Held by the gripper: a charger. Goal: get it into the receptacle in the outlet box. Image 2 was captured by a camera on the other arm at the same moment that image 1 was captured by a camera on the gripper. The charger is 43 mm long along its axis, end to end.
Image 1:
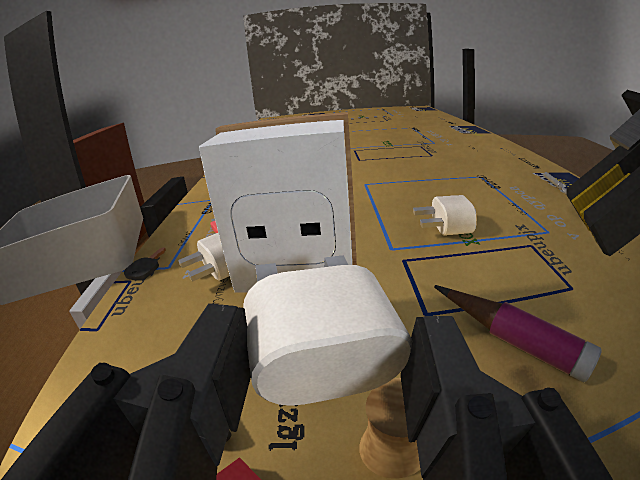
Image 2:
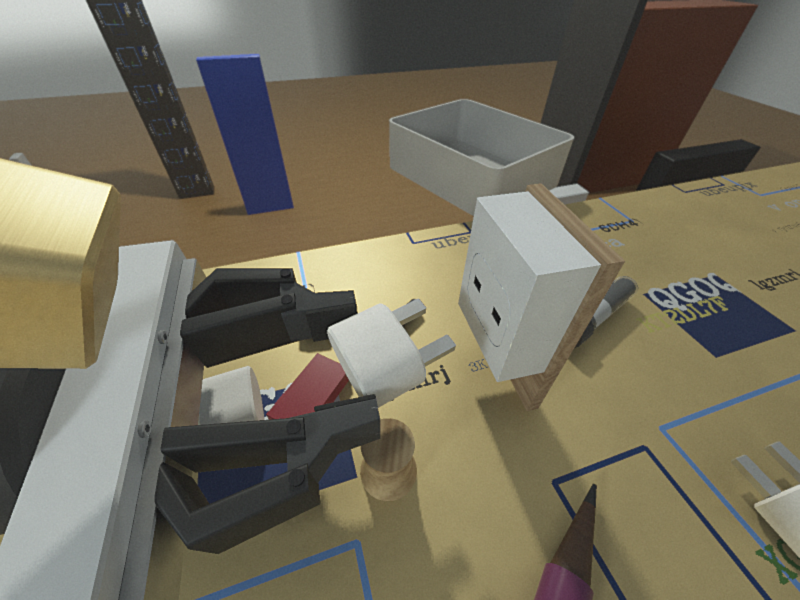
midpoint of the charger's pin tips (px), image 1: (300, 264)
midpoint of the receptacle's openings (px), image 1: (283, 230)
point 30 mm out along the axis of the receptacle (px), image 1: (268, 274)
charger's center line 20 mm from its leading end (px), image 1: (314, 306)
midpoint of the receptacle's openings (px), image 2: (486, 299)
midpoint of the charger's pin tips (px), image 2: (436, 322)
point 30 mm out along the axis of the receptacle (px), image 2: (425, 309)
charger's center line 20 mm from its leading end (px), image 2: (397, 343)
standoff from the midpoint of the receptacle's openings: 27.8 mm
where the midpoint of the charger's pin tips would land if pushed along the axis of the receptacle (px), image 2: (496, 312)
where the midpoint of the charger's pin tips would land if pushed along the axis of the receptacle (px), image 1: (308, 225)

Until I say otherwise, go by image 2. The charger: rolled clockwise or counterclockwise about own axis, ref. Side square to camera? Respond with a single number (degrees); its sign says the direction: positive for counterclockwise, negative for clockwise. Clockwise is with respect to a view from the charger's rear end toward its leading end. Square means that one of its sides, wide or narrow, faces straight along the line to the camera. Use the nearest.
+27

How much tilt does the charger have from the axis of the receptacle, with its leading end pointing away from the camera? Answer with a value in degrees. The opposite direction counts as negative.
+8

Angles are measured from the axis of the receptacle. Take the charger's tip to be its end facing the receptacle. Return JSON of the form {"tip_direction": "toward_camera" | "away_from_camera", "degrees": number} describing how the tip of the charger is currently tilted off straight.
{"tip_direction": "away_from_camera", "degrees": 8}

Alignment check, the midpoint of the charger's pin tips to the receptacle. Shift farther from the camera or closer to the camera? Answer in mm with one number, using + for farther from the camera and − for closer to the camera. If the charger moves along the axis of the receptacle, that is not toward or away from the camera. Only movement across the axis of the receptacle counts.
+8.1

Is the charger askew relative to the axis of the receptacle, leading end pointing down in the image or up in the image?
up

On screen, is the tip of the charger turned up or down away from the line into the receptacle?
up

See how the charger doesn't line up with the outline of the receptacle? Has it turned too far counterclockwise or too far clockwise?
clockwise

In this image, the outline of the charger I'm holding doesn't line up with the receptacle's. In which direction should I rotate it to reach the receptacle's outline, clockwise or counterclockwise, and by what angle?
Counterclockwise, 7°.
